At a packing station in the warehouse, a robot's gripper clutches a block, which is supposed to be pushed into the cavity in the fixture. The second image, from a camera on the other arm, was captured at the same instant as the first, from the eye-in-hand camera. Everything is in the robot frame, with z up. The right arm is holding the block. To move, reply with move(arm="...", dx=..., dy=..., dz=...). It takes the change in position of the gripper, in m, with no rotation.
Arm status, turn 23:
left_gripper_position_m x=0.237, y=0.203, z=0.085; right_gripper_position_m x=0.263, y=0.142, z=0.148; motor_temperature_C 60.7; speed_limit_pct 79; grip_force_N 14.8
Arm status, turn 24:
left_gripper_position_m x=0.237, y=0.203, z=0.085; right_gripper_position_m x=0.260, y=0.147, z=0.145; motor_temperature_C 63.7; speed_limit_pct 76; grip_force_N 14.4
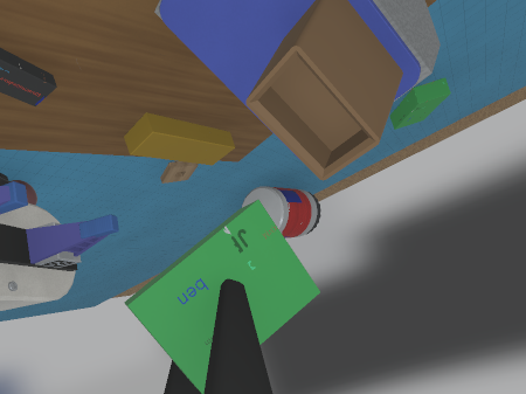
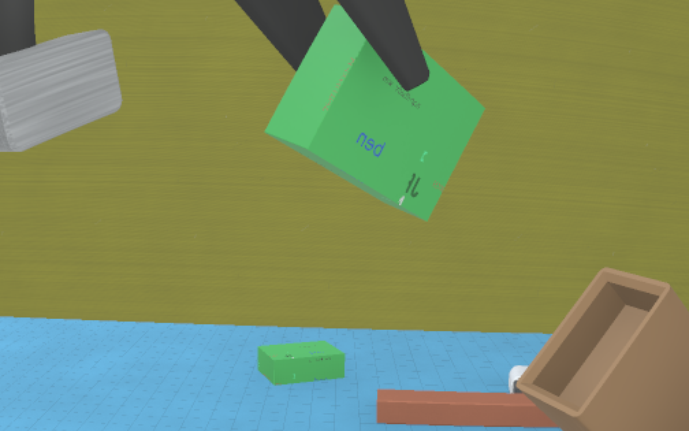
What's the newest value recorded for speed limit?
76%
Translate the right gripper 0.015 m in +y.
move(arm="right", dx=0.000, dy=0.015, dz=0.000)
